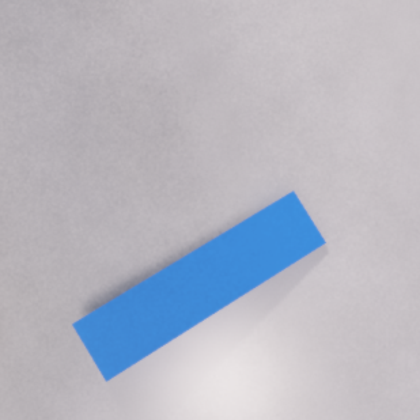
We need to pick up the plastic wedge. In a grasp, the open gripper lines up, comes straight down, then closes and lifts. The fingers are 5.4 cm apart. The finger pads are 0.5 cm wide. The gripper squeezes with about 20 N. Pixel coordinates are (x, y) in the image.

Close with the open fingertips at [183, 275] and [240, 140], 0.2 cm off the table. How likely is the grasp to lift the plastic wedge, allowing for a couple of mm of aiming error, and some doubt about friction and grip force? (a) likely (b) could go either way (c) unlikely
c
